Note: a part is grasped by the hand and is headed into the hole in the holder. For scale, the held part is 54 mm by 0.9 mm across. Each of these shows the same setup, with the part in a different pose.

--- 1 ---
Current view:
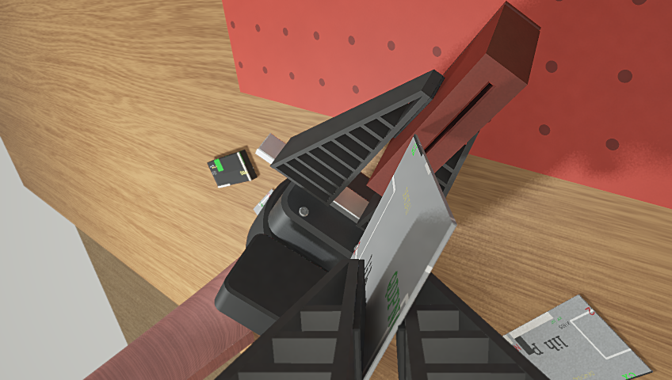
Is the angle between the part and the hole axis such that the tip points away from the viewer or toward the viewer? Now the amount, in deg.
30 deg away
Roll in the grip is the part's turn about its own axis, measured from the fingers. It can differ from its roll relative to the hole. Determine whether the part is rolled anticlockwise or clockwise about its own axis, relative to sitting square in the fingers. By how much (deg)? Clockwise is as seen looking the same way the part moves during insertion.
27 deg clockwise
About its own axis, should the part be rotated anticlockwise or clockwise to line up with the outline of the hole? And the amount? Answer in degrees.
10 deg clockwise
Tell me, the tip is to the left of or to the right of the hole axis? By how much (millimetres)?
8 mm left

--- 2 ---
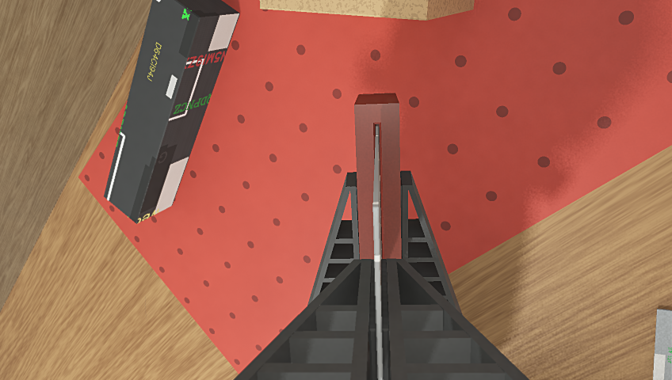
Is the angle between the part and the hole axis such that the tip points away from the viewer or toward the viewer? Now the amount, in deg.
0 deg
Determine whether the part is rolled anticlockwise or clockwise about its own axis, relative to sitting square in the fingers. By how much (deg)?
0 deg
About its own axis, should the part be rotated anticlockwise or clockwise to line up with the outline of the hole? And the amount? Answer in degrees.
0 deg
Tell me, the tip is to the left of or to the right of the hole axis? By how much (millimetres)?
0 mm
